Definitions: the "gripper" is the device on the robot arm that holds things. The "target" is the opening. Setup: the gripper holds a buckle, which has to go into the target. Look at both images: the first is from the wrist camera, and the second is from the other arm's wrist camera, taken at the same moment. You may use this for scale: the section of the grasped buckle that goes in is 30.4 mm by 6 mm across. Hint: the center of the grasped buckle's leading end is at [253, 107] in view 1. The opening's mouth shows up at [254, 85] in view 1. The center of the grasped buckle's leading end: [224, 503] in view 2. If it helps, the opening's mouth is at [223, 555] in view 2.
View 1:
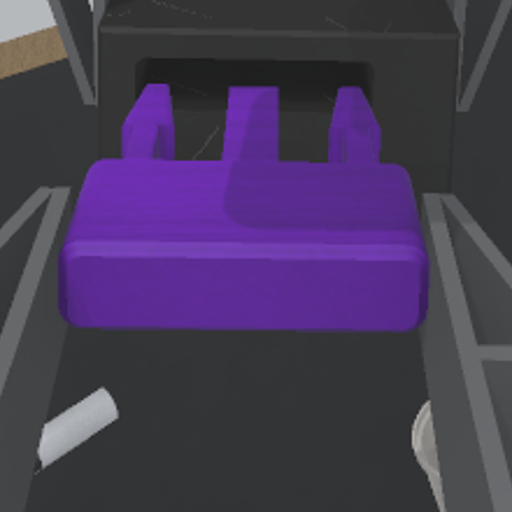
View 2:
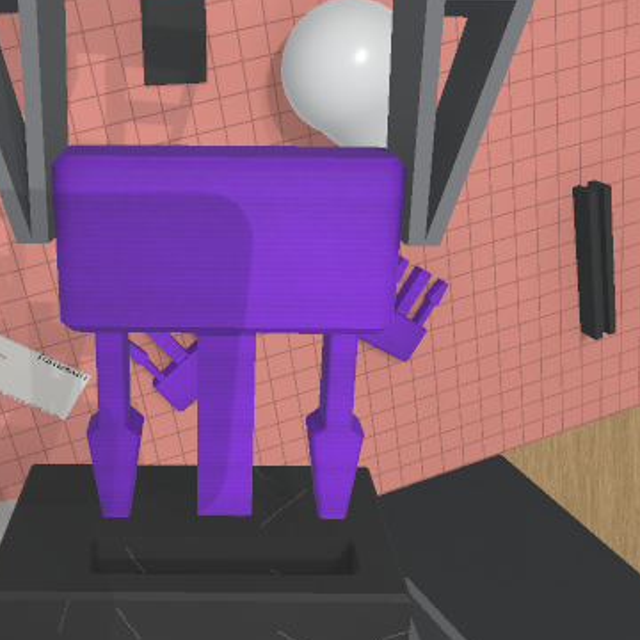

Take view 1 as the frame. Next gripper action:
It's lined up and straight, so push it straight in.

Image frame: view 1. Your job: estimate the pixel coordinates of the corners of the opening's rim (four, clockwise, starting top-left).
[135, 57], [374, 61], [372, 113], [135, 109]

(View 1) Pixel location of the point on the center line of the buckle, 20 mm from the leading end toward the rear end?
[249, 185]

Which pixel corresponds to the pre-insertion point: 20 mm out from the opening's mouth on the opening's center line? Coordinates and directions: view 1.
[251, 155]

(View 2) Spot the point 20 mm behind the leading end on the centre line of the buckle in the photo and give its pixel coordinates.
[226, 342]

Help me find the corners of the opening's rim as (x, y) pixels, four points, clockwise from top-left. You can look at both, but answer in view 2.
[93, 536], [352, 538], [362, 575], [84, 573]

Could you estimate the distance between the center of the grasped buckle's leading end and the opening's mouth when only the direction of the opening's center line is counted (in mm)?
7.0

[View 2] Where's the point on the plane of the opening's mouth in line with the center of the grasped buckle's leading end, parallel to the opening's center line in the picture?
[223, 555]

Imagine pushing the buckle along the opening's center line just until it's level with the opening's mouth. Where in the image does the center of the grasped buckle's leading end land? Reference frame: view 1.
[254, 85]
